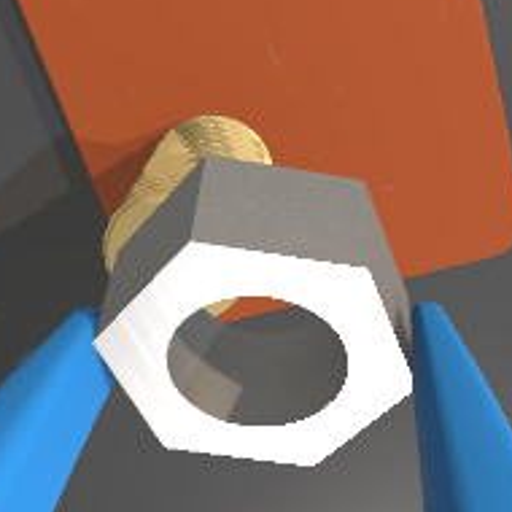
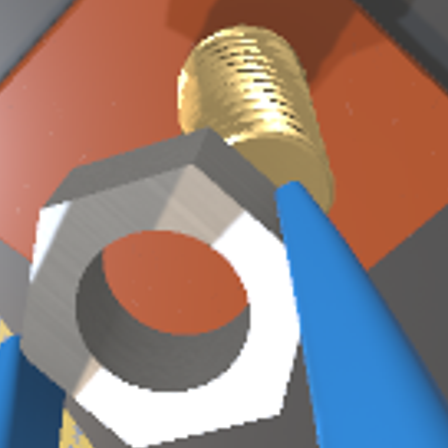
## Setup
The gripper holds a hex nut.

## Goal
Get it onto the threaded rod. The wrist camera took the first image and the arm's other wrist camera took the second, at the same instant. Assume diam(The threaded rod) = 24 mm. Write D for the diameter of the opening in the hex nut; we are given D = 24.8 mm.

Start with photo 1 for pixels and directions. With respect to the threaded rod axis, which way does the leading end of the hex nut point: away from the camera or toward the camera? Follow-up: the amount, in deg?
toward, 13°

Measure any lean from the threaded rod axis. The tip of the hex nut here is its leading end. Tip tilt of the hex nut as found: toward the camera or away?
As found, the tip is tilted 13° toward the camera.

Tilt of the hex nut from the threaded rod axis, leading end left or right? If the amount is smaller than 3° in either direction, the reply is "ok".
left

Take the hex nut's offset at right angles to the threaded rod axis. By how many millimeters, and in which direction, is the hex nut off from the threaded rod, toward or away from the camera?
5 mm toward the camera

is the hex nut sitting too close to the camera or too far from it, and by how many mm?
too close to the camera, 5 mm
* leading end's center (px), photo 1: [265, 272]
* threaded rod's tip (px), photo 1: [177, 259]
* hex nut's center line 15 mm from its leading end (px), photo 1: [260, 339]
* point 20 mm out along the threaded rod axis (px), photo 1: [152, 317]
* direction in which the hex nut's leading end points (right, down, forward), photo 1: [-0.01, -0.66, 0.75]
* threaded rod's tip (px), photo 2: [259, 200]
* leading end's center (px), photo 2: [181, 262]
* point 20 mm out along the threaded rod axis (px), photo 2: [269, 270]
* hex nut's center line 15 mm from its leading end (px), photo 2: [167, 299]
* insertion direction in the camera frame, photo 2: [0.00, -0.56, 0.83]
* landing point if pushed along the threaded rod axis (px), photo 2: [180, 243]
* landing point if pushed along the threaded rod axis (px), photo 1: [269, 258]

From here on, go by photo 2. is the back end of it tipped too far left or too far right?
left
